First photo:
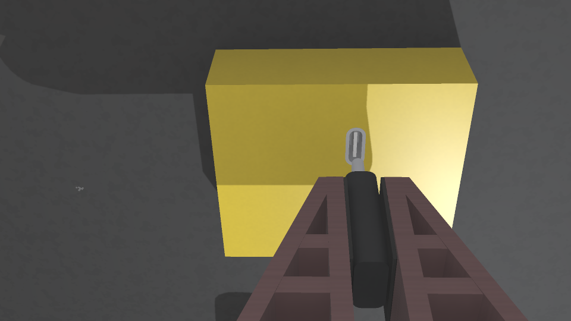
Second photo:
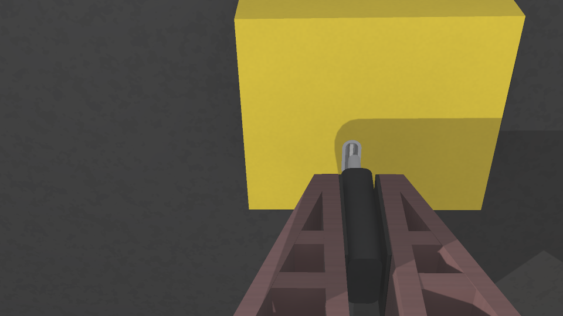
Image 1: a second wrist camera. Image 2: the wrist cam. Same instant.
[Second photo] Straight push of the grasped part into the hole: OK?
Not yet. Shift the grasped part 2.1 mm away from the camera. Then guide it straight in.
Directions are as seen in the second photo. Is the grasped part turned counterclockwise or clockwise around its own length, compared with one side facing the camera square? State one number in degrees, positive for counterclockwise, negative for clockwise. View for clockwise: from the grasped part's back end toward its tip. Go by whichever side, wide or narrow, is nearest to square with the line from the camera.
-6.7
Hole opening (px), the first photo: [355, 146]
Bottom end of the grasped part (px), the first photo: [357, 173]
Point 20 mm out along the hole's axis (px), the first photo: [361, 204]
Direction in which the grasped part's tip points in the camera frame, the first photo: [0.03, -0.58, 0.81]
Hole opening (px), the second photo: [351, 158]
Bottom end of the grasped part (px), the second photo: [353, 169]
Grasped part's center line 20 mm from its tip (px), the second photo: [359, 233]
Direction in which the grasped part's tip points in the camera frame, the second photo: [0.04, -0.59, 0.80]
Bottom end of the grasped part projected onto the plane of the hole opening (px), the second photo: [351, 150]
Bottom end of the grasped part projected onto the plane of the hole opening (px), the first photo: [355, 154]
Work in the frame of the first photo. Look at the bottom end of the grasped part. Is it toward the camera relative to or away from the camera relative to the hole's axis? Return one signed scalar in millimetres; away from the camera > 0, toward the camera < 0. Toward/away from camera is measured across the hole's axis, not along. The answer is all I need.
2.1
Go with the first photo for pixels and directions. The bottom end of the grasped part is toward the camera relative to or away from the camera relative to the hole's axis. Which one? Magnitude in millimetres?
2.1 mm away
